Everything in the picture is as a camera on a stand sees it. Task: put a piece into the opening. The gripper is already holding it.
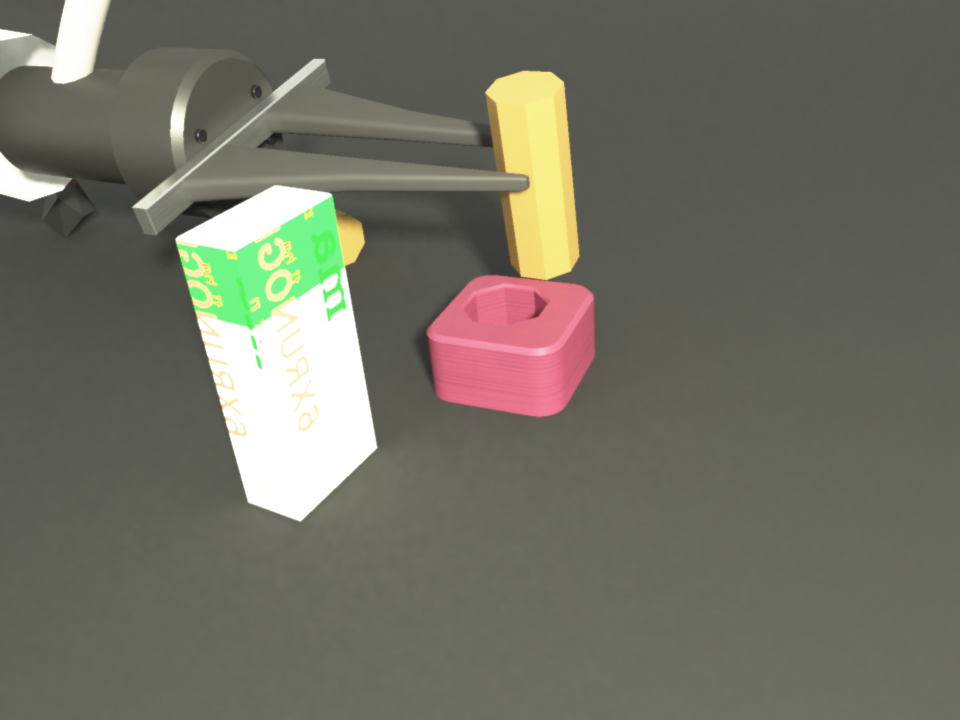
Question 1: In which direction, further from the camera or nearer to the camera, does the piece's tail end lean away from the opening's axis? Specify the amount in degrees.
Nearer, 9°

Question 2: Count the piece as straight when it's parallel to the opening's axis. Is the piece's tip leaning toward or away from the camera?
It's leaning away from the camera.

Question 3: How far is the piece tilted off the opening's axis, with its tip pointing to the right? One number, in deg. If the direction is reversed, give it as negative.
+4

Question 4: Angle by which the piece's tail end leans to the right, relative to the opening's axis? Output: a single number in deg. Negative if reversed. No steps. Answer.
-4

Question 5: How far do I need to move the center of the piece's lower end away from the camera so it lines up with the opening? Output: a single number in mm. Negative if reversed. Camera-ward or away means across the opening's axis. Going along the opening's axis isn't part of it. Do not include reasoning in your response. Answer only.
-26.2

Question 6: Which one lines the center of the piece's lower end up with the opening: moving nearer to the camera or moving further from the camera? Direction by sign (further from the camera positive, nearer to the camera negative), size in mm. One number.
-26.2

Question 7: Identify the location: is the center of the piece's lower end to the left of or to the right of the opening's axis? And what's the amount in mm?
Right, 14.0 mm

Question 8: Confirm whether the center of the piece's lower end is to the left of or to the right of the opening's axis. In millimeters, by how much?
Right, 14.0 mm
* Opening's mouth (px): (505, 303)
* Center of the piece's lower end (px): (544, 259)
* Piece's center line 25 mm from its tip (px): (537, 196)
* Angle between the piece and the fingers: 90°
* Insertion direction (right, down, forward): [0.08, 0.85, 0.52]
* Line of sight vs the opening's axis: 62°
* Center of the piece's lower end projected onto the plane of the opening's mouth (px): (545, 265)
